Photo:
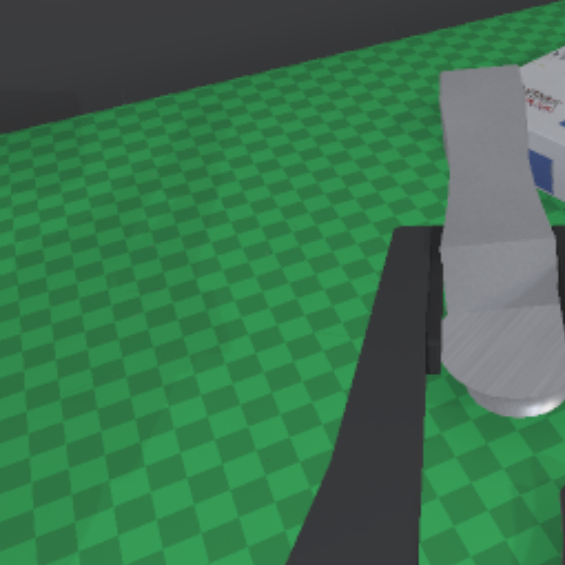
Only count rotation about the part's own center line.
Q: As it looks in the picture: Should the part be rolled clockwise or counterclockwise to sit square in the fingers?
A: clockwise
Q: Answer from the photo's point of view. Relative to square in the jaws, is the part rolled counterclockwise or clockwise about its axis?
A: counterclockwise
